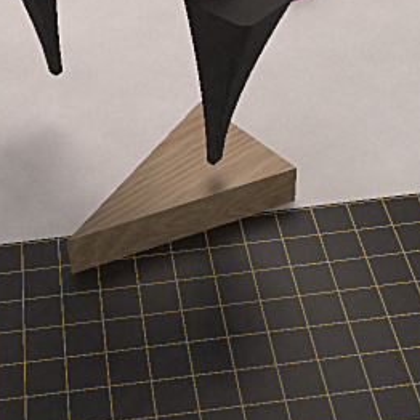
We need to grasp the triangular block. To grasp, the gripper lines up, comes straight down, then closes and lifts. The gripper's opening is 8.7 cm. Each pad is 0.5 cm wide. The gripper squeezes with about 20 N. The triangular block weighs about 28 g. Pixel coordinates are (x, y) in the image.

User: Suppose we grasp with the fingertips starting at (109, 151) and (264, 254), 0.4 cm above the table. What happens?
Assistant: It's held firmly, and lifts cleanly.
